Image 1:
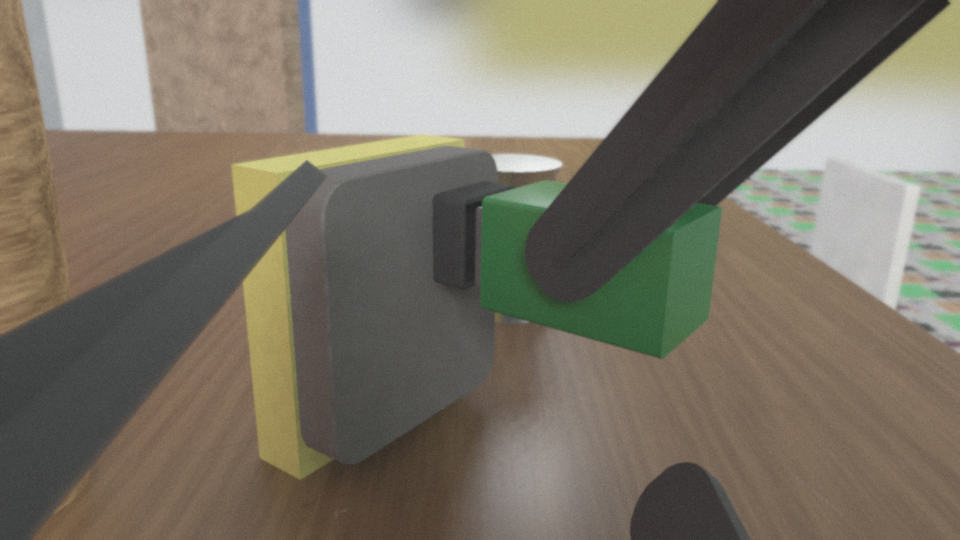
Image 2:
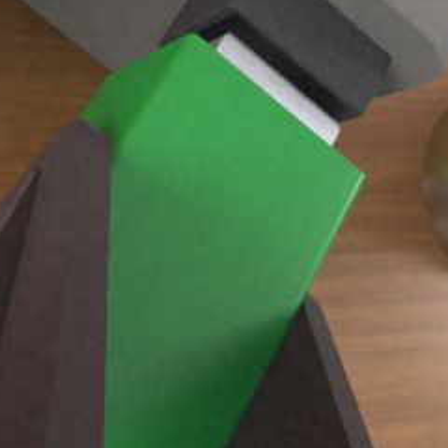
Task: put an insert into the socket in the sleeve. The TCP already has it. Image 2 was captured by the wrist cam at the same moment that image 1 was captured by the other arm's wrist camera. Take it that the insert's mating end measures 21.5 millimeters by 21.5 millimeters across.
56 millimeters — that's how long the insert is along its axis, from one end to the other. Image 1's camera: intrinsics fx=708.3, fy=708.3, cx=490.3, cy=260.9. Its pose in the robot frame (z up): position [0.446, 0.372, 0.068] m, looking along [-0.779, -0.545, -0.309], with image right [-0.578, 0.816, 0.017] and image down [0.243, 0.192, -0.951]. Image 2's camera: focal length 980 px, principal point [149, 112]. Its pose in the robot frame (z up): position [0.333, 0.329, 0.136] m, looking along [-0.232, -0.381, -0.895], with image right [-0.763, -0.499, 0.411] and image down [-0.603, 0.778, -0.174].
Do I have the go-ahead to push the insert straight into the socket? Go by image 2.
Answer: Yes. It's lined up and straight, so slide it straight in.

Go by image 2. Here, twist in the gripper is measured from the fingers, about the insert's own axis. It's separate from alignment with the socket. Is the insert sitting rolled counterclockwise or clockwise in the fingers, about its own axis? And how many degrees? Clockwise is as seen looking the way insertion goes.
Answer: 0°
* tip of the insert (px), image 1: [497, 238]
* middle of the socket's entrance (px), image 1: [490, 236]
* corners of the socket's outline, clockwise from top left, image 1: [466, 205], [512, 191], [510, 264], [466, 283]
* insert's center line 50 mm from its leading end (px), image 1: [668, 274]
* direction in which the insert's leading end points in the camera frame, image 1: [-0.82, -0.19, 0.55]
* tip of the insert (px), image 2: [247, 92]
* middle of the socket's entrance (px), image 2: [254, 79]
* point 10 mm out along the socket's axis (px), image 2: [222, 133]
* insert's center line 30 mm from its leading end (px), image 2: [145, 263]
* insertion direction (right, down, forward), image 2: [0.50, -0.78, 0.38]
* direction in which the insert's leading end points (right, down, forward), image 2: [0.50, -0.78, 0.38]
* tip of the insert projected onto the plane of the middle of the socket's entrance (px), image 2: [254, 80]
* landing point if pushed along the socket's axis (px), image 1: [490, 236]
